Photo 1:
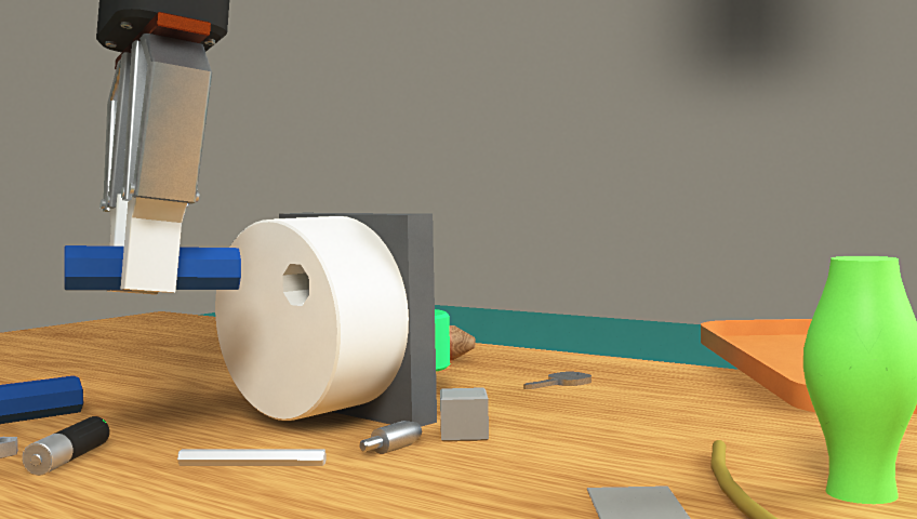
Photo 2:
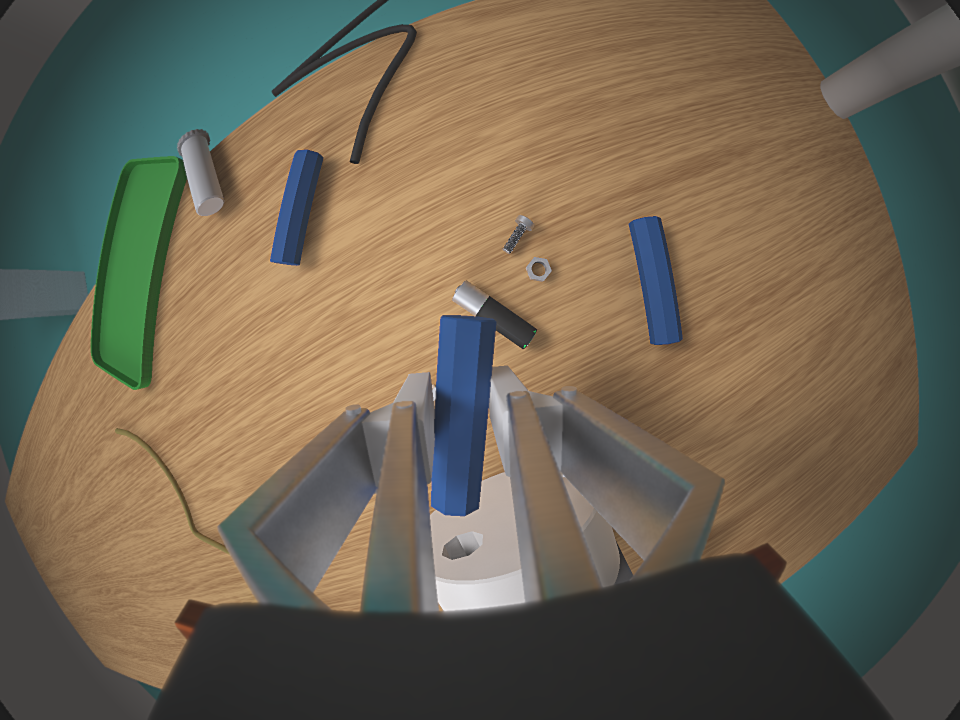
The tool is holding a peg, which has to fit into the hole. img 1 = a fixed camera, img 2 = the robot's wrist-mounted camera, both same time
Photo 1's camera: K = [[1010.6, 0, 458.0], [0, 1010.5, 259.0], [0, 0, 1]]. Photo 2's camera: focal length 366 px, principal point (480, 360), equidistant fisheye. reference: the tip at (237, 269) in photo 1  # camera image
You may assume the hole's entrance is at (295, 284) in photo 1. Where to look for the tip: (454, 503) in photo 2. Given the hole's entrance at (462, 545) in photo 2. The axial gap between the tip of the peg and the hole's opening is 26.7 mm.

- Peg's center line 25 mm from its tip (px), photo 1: (182, 268)
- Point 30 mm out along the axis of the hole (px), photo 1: (243, 290)
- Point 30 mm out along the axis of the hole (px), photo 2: (436, 492)
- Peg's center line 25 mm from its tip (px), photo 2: (458, 449)
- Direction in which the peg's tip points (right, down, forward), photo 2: [-0.08, 0.98, 0.18]
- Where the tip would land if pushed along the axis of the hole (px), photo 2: (479, 551)
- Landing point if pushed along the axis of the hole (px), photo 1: (284, 264)
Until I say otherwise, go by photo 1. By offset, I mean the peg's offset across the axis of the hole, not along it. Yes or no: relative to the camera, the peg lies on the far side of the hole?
Yes
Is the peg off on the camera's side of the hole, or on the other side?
the other side
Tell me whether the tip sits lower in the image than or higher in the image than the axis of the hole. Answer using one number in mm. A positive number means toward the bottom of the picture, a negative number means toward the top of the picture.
-10
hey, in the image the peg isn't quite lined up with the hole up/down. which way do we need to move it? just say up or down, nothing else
down
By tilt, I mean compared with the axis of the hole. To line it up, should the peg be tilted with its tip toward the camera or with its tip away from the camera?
Tilt it 26° with its tip away from the camera.
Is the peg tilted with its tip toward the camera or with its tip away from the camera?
It's tilted 26° with its tip toward the camera.
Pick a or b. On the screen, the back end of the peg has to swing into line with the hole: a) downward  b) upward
a
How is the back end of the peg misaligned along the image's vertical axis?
Tilted up
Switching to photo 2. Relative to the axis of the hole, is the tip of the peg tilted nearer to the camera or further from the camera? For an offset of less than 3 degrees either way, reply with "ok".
Further
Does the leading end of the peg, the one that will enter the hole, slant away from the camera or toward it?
away
